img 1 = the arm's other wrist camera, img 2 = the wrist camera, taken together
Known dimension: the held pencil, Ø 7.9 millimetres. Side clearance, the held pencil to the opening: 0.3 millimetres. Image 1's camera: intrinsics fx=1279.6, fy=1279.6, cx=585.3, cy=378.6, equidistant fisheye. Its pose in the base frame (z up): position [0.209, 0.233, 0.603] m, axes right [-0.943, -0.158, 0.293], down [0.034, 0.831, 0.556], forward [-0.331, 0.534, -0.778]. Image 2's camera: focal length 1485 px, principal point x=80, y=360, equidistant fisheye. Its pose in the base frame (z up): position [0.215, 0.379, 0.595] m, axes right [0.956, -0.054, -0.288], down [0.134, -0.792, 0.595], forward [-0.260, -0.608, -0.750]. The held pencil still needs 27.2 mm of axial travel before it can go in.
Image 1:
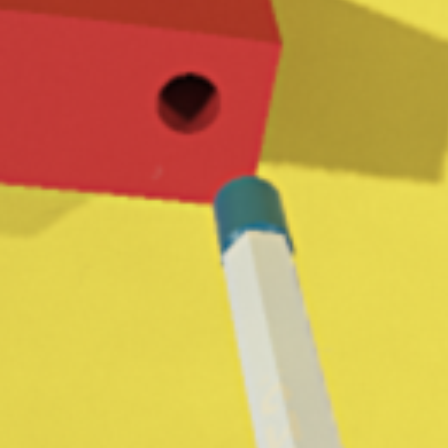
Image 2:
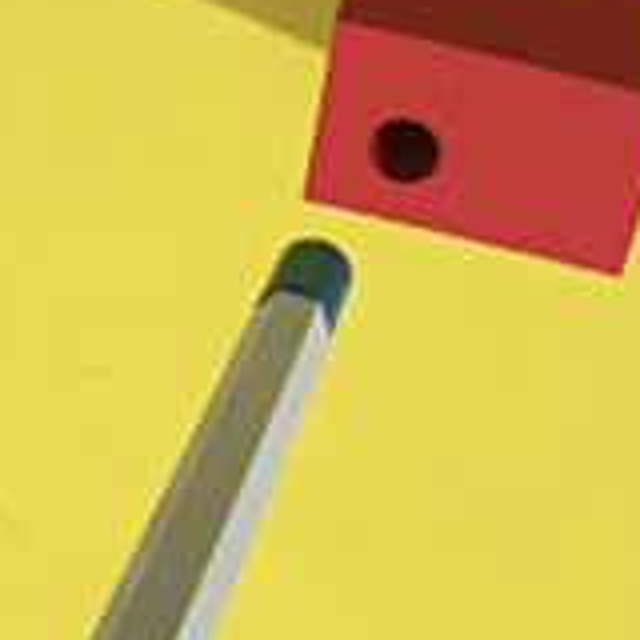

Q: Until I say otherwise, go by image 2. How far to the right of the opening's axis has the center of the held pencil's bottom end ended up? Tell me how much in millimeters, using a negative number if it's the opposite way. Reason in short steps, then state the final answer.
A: Leading end at x=316, y=268, opening at x=404, y=151
Gap along the axis ≈ 27.2 mm
Pushed straight in, it lands at x=354, y=138
Its miss has a component of 52.1 px to the left
Scale that way ≈ 8.74 px/mm
Offset = 52.1 / 8.74 = 6.0 mm
=> -6.0

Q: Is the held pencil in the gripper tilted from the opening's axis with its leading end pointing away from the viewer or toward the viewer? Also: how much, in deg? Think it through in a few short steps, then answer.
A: If it were straight, the held pencil would be seen about 35° from end-on
It's seen about 30° from end-on
Its tail end leans 35 - 30 = 5° toward the viewer, so its leading end points away from the viewer
=> 5° away

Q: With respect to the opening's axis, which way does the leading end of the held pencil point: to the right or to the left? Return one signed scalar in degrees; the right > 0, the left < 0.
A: 3
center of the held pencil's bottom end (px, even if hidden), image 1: x=246, y=201
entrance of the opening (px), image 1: x=188, y=103
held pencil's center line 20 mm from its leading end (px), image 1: x=268, y=306
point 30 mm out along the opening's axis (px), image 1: x=195, y=205
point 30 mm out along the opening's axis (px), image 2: x=370, y=299
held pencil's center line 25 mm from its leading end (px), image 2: x=257, y=404
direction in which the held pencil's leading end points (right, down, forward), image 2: [0.33, -0.51, 0.79]
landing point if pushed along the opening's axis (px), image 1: x=233, y=110
